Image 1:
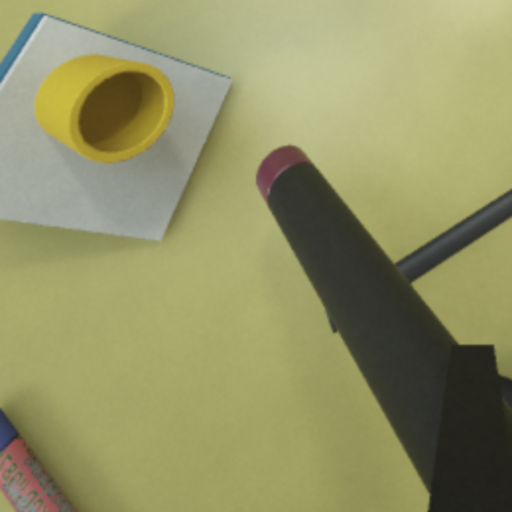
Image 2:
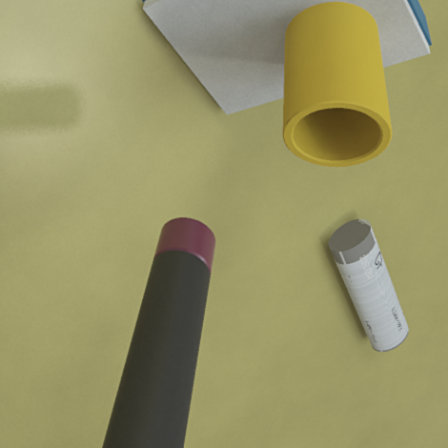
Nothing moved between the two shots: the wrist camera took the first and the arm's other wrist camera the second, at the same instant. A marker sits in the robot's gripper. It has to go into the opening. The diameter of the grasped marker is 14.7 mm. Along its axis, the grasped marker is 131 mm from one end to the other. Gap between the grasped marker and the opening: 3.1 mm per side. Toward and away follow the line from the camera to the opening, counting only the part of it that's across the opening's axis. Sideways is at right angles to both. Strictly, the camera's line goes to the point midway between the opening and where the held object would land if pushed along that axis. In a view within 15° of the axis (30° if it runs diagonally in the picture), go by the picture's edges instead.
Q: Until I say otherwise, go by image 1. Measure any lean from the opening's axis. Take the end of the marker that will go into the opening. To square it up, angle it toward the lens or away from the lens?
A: Toward the lens
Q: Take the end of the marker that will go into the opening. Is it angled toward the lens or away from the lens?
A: Away from the lens
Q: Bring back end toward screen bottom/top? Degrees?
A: Toward screen top, 15°
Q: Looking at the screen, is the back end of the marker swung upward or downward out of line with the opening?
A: downward
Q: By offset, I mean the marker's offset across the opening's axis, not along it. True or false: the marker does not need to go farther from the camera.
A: True
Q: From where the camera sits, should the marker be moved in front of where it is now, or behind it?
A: in front
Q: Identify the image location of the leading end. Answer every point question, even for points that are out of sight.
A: (281, 170)
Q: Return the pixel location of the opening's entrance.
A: (124, 111)
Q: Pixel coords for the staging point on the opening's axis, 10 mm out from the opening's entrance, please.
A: (136, 116)
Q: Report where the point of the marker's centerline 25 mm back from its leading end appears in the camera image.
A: (310, 213)
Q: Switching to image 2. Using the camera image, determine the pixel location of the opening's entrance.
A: (335, 136)
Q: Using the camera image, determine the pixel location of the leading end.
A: (188, 236)
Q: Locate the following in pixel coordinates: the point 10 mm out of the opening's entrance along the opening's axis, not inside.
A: (337, 167)
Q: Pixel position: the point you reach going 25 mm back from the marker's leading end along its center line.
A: (172, 309)
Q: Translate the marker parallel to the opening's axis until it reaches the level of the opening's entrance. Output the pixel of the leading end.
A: (198, 163)
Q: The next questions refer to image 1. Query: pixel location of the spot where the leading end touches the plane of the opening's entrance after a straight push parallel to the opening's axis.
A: (241, 155)
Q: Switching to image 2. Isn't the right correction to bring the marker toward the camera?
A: Yes
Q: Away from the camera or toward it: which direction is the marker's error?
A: Away from the camera.
